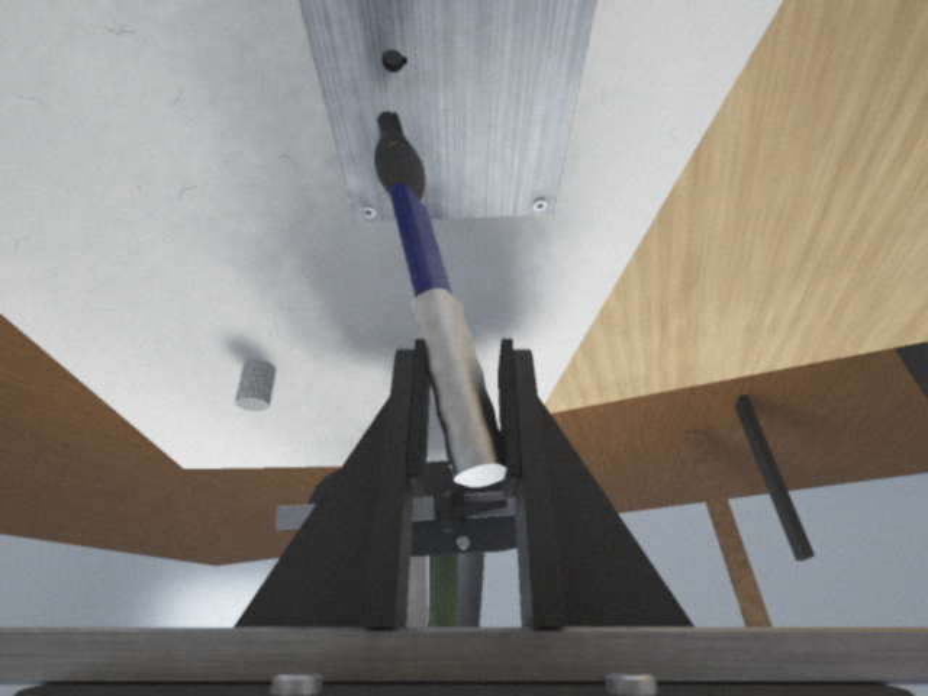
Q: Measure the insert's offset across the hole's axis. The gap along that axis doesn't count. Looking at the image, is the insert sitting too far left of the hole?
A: Yes
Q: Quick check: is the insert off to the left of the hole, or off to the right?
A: It's off to the left.
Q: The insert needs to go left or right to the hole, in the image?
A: Right
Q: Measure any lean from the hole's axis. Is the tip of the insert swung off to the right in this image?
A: No.
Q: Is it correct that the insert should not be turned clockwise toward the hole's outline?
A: No
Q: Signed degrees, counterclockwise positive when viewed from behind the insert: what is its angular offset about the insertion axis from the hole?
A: +28.3
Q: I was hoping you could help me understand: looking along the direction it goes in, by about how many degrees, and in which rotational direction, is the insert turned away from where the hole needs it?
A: 28.3° counterclockwise
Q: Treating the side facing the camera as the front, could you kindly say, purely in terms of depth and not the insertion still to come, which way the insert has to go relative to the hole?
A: Toward the front
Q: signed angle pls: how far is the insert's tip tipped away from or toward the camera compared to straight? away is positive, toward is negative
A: +2.1°
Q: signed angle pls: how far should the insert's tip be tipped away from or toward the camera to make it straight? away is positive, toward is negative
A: -2.1°
